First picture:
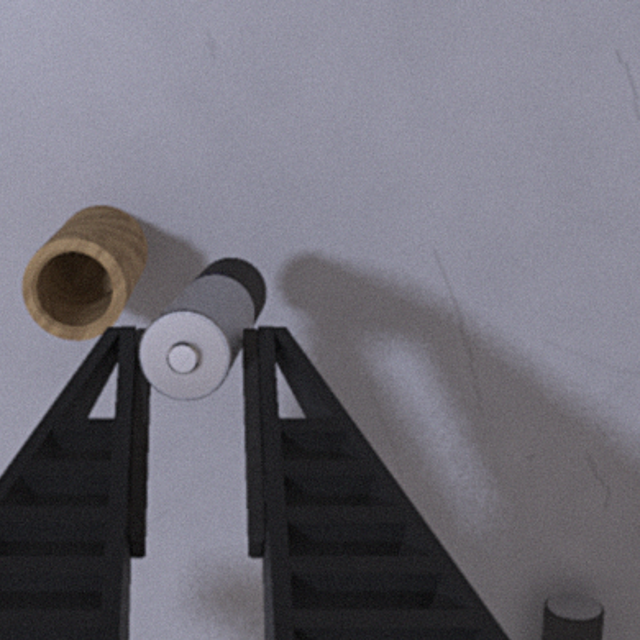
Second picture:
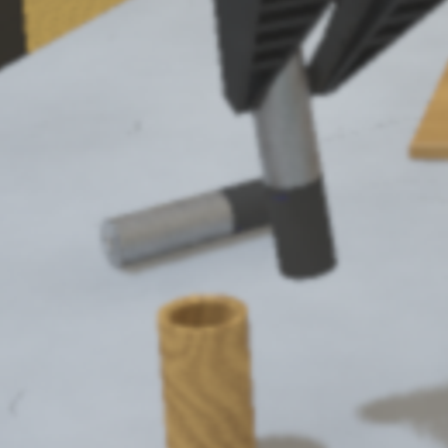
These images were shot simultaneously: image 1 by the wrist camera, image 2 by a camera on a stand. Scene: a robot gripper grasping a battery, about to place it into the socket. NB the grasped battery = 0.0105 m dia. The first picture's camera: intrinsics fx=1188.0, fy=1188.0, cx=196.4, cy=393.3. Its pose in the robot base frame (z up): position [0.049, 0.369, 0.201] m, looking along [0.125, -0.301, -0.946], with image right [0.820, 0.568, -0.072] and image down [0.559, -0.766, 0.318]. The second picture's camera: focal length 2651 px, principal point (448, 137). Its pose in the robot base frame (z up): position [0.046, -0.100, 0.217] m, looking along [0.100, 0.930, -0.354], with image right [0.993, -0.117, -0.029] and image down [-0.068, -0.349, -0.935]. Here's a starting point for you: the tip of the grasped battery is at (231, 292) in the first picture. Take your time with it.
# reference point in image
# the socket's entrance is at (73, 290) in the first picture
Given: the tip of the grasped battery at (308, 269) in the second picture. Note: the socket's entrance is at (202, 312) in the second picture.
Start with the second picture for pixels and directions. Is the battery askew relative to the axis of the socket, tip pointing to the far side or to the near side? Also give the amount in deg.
1 deg to the near side
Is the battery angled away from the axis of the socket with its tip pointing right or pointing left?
Right
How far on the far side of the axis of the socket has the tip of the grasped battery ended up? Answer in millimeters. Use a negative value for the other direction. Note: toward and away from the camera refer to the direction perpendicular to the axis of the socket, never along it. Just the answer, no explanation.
+14.2
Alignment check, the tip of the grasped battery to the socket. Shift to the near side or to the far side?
Near side
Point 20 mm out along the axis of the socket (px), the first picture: (48, 325)
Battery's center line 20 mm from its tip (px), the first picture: (213, 317)
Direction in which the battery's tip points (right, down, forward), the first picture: [0.15, -0.24, 0.96]
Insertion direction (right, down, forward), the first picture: [0.07, -0.32, 0.95]
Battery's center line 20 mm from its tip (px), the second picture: (291, 164)
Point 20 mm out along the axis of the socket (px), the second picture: (195, 204)
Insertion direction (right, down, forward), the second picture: [0.03, 0.93, 0.35]
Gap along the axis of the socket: 0.7 mm
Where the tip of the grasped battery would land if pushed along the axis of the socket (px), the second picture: (308, 272)
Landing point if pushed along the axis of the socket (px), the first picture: (231, 291)
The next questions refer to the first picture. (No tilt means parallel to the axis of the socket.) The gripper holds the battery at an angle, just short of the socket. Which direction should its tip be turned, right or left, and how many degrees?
Left, 4 degrees
